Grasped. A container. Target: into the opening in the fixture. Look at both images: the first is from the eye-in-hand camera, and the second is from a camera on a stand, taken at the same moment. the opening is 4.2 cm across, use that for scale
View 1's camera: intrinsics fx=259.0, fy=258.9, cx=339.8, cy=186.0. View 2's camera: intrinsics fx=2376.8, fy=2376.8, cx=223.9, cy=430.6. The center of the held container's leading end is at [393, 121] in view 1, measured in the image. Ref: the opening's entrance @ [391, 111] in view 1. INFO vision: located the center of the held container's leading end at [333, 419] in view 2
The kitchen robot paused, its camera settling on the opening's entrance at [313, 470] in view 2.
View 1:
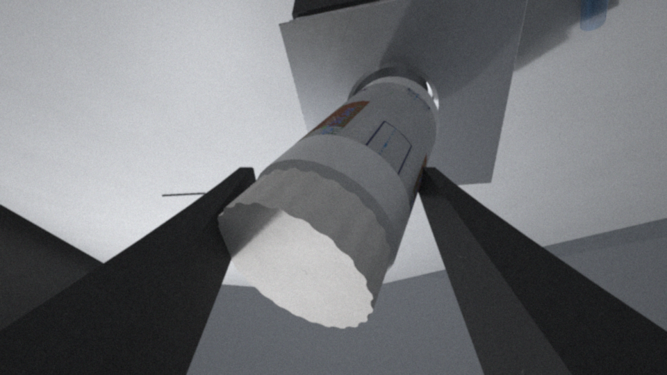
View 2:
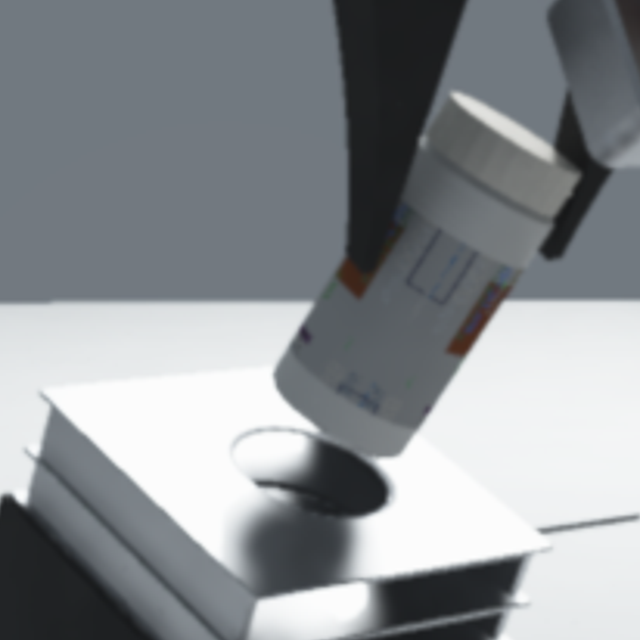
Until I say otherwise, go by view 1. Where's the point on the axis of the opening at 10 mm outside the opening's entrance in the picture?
[391, 119]
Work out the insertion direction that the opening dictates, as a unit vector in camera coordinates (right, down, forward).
[0.11, -0.60, 0.79]
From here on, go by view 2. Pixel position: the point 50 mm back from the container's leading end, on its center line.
[438, 255]
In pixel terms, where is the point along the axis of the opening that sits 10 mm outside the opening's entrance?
[324, 437]
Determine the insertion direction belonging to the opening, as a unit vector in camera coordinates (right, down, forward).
[-0.26, 0.85, 0.45]
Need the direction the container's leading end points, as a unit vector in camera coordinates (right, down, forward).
[-0.51, 0.82, 0.27]
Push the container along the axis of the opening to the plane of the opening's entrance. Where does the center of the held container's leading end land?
[315, 473]
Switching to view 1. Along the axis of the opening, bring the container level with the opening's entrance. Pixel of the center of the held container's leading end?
[391, 108]
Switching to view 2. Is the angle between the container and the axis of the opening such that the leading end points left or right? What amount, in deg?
Left, 14 degrees
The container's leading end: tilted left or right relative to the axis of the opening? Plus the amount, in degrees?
Left, 14 degrees
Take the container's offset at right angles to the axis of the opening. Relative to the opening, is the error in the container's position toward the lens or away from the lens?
Toward the lens
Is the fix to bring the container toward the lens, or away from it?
Away from the lens, 1.2 mm.
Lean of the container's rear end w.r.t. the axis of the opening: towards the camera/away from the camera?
Away
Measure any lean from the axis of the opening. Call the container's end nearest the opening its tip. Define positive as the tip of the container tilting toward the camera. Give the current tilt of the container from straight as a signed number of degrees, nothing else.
11
